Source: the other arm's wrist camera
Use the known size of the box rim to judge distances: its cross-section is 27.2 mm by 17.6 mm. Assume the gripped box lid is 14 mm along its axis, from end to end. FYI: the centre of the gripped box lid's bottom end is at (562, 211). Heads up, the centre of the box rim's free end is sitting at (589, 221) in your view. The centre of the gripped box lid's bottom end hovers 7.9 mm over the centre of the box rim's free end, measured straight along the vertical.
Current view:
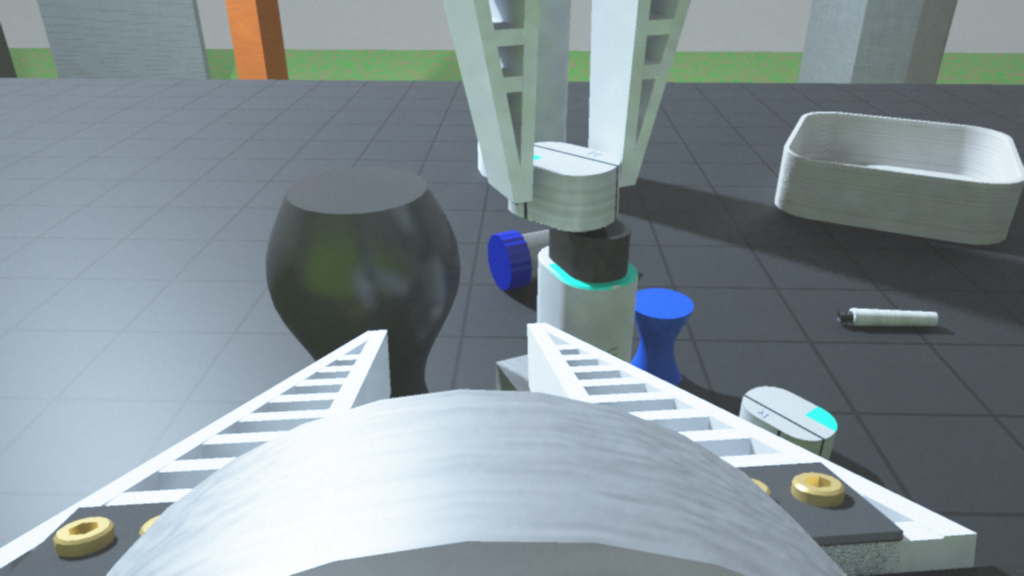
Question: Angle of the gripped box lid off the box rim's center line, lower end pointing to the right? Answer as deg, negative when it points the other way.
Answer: 1.5
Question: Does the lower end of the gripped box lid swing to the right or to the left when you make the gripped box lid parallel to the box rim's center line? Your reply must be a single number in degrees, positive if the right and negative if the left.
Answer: -1.5
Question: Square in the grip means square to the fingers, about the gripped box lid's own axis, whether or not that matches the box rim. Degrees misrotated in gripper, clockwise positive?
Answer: -22.8°
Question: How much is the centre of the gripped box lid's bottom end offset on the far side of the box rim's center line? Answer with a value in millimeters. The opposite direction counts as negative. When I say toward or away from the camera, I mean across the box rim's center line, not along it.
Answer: -13
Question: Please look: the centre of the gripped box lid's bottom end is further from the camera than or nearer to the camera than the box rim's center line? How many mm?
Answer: nearer, 13 mm
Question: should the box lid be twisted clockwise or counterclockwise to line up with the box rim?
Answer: clockwise
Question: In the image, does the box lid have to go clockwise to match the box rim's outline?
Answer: Yes.
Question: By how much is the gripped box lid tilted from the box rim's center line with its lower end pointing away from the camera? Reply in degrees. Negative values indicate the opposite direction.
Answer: 0.6
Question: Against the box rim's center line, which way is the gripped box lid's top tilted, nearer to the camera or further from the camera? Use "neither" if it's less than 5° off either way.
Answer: neither
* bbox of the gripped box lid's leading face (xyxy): [508, 193, 617, 231]
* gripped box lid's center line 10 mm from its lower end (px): (562, 174)
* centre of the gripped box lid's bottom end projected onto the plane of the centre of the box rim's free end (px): (561, 239)
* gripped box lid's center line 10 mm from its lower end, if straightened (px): (563, 174)
